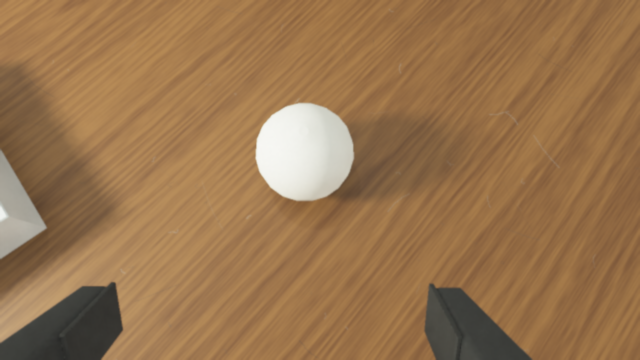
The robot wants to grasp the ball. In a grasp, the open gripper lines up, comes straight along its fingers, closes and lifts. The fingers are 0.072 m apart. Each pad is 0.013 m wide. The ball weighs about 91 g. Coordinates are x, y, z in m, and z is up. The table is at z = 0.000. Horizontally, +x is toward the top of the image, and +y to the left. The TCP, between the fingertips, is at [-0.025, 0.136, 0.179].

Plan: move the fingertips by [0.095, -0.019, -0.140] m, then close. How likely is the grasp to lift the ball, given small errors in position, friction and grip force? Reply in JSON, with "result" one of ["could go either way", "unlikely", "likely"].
{"result": "unlikely"}

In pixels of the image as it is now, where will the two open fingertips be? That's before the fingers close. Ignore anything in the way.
[276, 157] and [383, 158]

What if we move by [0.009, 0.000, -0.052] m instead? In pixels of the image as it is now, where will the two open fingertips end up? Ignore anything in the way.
[192, 281] and [385, 282]

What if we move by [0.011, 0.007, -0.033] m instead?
[152, 271] and [372, 272]
